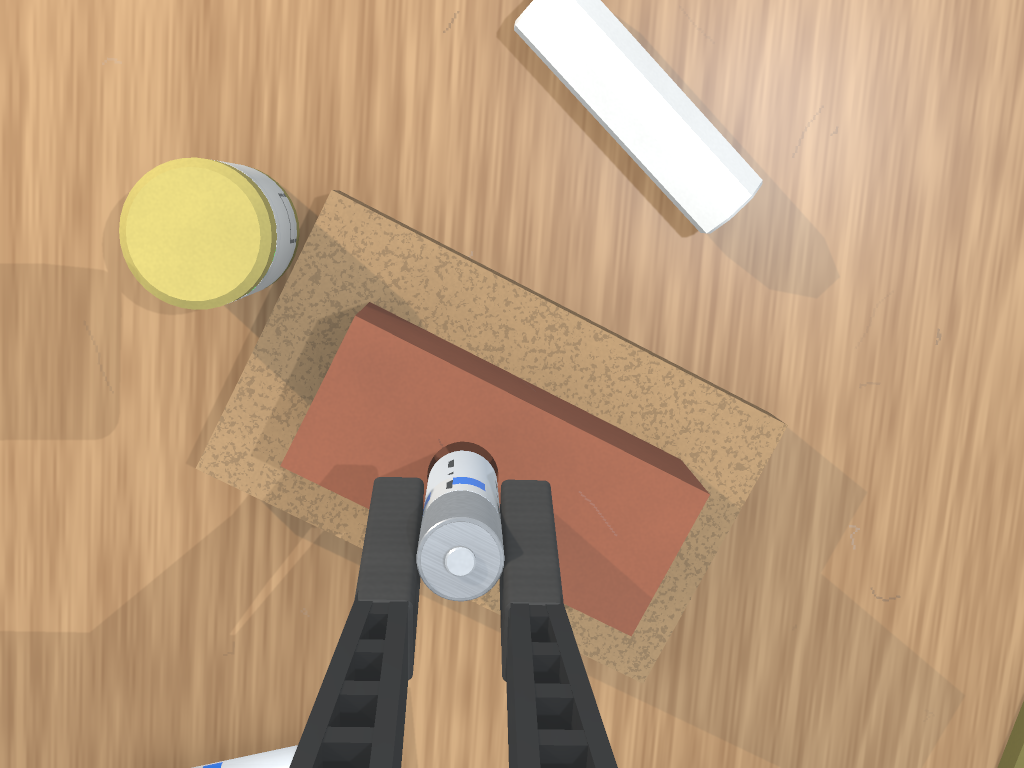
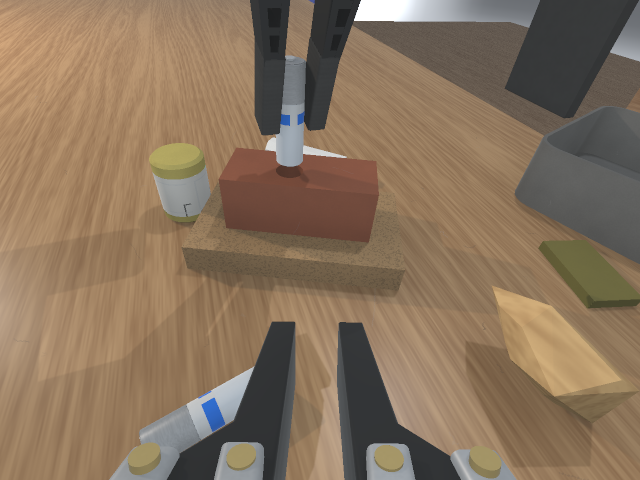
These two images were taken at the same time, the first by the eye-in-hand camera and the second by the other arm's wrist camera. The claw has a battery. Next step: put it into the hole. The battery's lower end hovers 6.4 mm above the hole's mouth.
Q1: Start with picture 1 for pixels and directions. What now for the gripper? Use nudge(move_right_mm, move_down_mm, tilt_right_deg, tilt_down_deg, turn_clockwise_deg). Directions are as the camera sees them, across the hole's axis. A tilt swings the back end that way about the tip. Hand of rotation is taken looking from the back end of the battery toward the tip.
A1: nudge(0.0, 0.0, 0, 0, 0)
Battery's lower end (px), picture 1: x=462, y=484
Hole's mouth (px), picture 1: x=462, y=476
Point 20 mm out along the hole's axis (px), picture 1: x=462, y=501
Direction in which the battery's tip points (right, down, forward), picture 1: [-0.04, -0.16, 0.99]
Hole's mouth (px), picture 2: x=289, y=170
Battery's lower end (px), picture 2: x=289, y=160
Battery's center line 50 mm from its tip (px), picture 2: x=289, y=59
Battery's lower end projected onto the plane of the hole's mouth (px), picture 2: x=289, y=170
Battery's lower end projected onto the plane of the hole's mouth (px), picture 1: x=462, y=476
